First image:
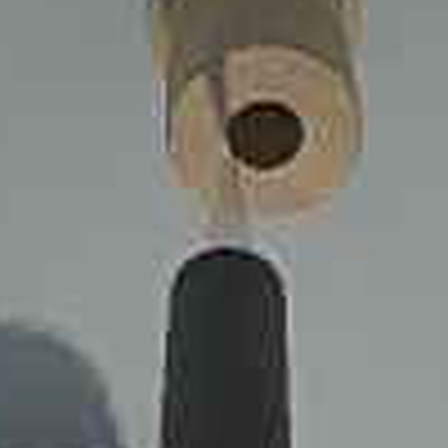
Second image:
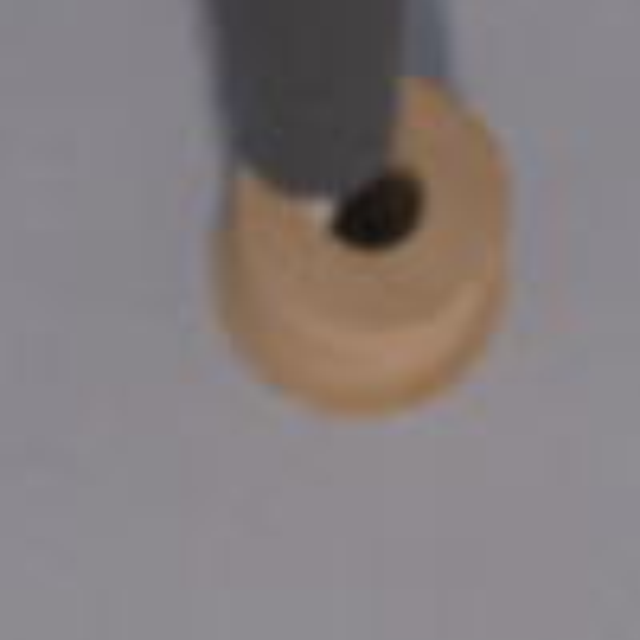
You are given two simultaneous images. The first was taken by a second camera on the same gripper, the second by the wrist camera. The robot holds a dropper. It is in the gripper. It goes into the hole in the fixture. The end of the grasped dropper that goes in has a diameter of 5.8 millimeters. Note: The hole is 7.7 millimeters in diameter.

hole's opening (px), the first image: (265, 135)
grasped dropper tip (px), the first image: (229, 160)
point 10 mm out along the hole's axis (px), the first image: (269, 185)
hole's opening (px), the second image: (371, 199)
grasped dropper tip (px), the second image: (321, 218)
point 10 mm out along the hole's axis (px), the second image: (376, 166)
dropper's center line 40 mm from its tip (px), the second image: (310, 48)
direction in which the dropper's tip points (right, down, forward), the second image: [-0.01, 0.31, 0.95]
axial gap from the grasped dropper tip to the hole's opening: 2 mm
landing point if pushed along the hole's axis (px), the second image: (321, 224)
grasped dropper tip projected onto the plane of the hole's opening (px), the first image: (229, 152)
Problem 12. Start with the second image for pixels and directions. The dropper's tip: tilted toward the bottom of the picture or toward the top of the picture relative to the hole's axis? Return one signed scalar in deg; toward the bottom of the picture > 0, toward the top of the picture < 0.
1.2
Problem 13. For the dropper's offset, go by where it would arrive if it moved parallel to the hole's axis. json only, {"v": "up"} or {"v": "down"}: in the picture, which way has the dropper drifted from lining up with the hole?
{"v": "down"}
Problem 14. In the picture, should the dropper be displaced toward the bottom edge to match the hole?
No
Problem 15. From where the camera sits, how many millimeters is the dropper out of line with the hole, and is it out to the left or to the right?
4 mm, to the left
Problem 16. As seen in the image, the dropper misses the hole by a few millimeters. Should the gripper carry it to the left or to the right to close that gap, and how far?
To the right, 4 mm
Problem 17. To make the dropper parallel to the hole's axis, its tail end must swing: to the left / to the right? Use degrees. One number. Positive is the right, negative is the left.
1.9
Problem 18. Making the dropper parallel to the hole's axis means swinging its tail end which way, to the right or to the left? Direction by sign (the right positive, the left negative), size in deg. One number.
1.9
